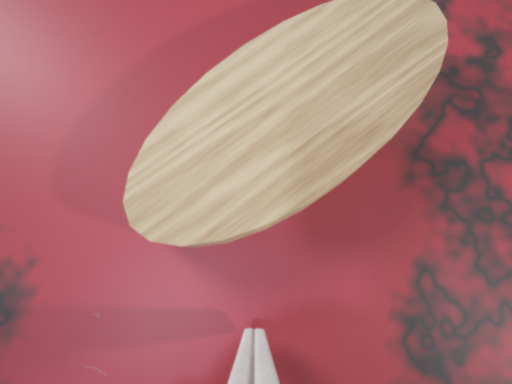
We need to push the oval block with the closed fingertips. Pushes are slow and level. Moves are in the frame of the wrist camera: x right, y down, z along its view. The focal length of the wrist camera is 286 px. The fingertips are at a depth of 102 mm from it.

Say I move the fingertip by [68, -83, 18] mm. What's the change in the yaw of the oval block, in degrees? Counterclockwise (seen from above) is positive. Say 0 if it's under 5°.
0
